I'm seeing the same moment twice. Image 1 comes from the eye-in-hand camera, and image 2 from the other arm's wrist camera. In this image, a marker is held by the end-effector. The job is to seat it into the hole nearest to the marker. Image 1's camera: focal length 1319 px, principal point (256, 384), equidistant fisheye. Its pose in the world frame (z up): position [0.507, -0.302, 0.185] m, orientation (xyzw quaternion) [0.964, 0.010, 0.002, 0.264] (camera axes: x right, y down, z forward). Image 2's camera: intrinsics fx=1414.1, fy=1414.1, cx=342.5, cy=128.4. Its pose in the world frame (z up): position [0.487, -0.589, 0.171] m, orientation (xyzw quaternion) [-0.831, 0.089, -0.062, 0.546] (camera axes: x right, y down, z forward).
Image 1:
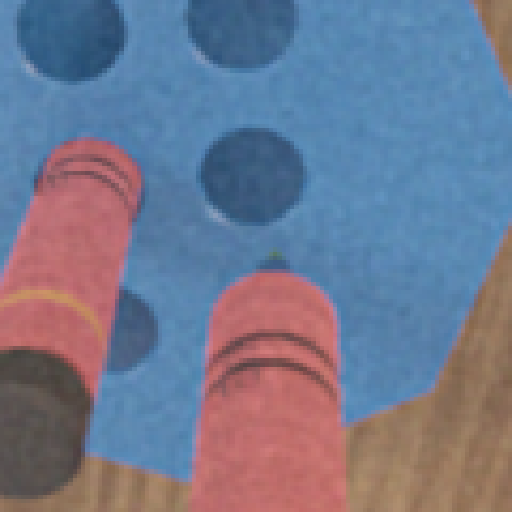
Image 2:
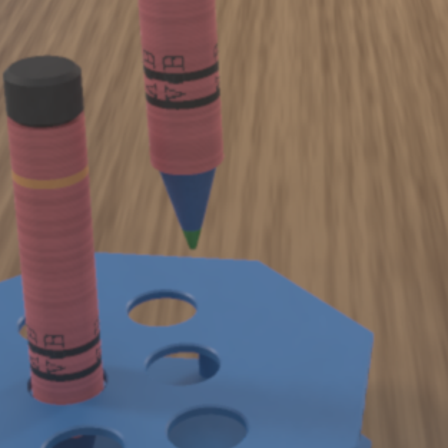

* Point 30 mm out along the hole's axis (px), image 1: (251, 282)
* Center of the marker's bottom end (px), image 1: (275, 255)
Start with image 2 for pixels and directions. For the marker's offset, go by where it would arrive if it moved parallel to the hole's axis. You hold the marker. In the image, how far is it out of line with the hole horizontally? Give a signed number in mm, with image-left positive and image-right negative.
-2.7 mm
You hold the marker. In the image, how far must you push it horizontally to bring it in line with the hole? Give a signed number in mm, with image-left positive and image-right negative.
+2.7 mm
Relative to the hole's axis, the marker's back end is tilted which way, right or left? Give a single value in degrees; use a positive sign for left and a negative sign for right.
1
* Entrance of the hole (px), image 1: (252, 179)
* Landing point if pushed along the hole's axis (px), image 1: (273, 177)
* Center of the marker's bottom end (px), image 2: (193, 248)
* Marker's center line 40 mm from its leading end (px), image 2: (179, 37)
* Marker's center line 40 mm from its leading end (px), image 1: (269, 453)
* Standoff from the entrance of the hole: 23.7 mm
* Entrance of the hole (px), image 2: (183, 363)
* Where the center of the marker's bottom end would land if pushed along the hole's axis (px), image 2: (197, 361)
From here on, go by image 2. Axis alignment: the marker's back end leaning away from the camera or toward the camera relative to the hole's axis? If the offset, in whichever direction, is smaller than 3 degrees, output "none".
none
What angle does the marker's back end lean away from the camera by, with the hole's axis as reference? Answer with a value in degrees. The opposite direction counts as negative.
0
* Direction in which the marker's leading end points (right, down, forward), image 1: [0.02, -0.51, 0.86]
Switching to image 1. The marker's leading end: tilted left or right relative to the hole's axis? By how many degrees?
Right, 1 degree
